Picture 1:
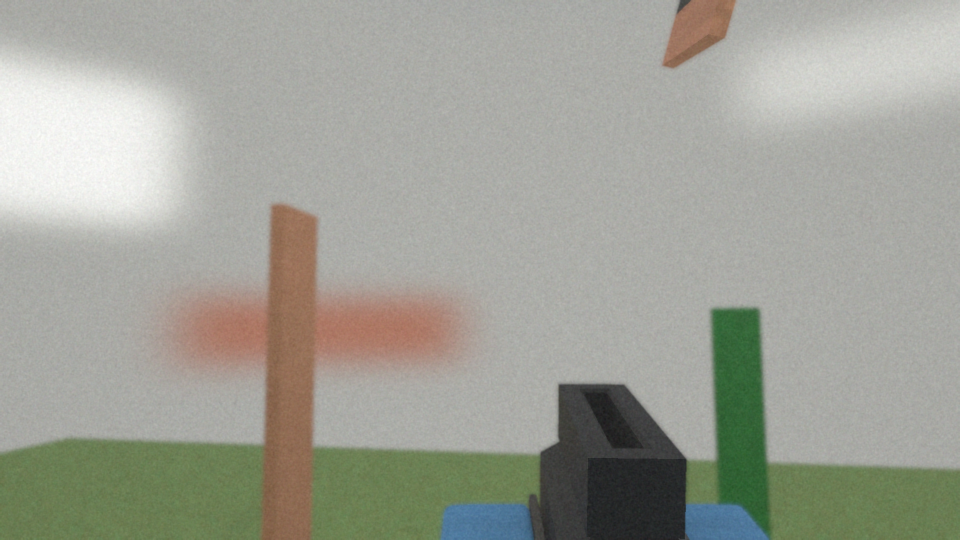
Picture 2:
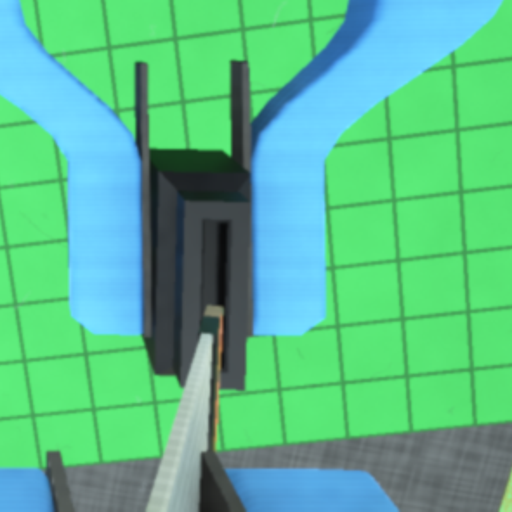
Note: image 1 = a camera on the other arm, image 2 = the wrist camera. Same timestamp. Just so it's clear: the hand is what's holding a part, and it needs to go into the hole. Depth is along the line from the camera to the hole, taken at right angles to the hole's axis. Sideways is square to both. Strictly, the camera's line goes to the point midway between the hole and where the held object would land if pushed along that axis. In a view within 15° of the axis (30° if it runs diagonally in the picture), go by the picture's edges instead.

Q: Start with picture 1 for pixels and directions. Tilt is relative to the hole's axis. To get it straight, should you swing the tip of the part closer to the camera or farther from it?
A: closer

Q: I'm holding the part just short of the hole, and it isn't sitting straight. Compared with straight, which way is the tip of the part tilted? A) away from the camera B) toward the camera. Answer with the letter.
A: A

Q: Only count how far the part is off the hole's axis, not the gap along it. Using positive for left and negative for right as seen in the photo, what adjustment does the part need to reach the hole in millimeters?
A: +5.1 mm

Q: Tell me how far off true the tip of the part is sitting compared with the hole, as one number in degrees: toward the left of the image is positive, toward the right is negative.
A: 14.3°
